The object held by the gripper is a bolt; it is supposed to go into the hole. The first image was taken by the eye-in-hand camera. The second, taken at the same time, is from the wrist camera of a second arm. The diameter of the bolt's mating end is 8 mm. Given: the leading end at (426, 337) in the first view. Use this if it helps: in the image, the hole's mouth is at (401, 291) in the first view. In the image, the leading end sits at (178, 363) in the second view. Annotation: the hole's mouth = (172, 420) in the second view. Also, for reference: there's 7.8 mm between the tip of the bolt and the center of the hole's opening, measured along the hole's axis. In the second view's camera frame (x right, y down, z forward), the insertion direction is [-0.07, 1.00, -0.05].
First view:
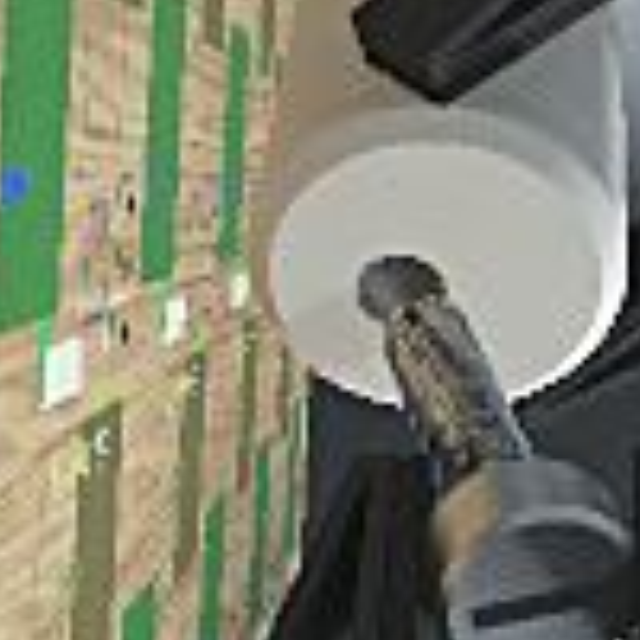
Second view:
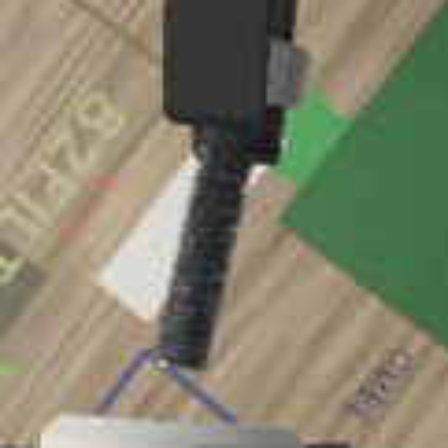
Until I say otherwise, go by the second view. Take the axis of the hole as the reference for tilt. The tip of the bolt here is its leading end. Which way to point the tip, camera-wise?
Toward the camera.
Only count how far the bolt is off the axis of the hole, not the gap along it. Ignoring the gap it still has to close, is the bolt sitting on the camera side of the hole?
Yes
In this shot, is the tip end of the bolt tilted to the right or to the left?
It's tilted to the left.
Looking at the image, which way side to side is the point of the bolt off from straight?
Left
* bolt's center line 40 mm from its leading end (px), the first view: (531, 575)
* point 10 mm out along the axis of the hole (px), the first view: (393, 361)
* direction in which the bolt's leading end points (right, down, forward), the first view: [-0.30, -0.39, 0.87]
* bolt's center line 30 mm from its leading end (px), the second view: (230, 144)
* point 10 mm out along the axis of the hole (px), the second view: (177, 347)
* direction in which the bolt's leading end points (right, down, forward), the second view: [-0.23, 0.95, 0.23]
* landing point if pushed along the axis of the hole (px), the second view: (174, 420)
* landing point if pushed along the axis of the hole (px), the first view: (431, 284)
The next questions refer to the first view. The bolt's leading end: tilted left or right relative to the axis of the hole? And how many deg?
left, 12.8°
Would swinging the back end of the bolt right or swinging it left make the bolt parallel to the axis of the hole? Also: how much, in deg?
left, 12.8°
